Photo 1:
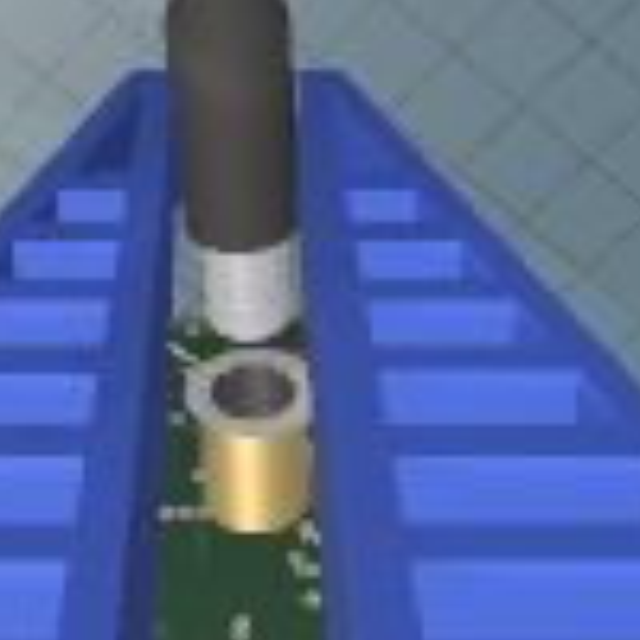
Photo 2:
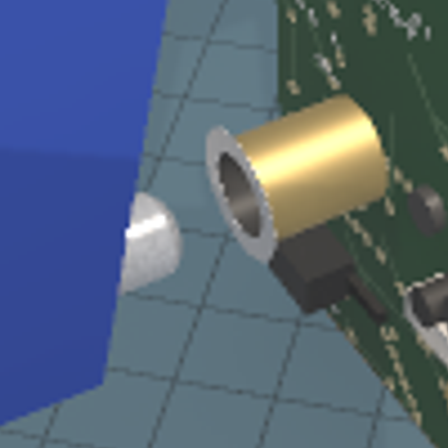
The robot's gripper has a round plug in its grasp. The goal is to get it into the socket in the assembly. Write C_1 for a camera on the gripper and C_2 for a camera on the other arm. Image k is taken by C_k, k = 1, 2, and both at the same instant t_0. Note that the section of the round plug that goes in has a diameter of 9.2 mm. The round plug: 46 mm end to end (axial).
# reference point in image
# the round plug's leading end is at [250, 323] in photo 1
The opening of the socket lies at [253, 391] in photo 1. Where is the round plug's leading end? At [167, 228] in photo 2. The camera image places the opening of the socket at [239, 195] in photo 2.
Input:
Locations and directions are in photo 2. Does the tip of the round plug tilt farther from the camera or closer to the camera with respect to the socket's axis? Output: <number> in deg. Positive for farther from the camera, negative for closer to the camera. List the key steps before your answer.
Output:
If it were straight, the round plug would be seen about 73° from end-on
It's seen about 71° from end-on
Its back end leans 73 - 71 = 2° closer to the camera, so its tip points farther from the camera
Final answer: 2
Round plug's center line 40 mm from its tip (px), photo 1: [225, 5]
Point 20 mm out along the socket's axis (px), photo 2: [73, 261]
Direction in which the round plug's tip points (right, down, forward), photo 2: [0.86, -0.30, 0.42]
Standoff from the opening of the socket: 8.9 mm
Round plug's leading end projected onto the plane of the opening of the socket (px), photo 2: [240, 199]
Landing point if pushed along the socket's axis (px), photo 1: [252, 387]

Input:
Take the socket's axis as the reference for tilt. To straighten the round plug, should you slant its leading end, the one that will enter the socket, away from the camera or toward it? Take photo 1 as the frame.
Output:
toward

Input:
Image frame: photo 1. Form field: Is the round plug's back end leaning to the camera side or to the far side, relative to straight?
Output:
The back end leans 2° to the camera side.
